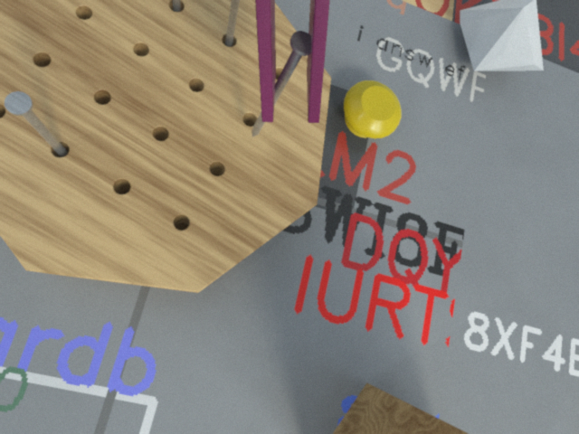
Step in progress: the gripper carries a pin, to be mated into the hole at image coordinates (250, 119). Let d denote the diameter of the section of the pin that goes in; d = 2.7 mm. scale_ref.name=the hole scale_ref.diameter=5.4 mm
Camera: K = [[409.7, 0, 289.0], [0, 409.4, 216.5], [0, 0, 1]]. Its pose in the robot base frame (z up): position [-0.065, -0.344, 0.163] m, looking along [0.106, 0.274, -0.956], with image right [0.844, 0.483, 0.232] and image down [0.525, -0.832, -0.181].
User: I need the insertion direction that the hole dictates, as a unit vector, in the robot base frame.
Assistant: [0.00, 0.00, -1.00]
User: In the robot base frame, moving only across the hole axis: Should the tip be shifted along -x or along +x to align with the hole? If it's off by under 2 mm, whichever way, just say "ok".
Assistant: -x
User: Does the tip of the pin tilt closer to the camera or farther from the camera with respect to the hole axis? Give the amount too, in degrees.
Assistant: closer, 5°
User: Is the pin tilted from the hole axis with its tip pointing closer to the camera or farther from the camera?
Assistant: closer
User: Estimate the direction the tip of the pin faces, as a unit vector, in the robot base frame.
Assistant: [-0.04, -0.10, -0.99]
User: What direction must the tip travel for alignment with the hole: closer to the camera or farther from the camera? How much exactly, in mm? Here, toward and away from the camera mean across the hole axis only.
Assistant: farther, 8.7 mm
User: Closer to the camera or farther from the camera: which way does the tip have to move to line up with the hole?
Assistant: farther
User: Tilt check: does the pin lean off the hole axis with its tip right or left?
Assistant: left
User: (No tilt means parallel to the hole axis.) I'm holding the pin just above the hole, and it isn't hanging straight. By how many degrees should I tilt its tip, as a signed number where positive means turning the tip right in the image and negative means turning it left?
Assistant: 3°
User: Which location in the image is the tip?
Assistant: (252,136)
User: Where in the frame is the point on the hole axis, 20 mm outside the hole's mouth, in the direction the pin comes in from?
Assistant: (258,93)
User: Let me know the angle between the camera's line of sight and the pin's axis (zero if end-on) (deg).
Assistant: 29°
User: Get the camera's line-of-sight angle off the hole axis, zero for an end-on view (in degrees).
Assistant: 25°
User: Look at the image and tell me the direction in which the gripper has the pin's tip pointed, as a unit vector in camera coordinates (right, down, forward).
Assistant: [-0.31, 0.25, 0.92]
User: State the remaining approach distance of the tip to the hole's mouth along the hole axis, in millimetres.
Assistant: 6.4 mm
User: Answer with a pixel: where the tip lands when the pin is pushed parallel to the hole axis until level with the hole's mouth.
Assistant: (250,143)
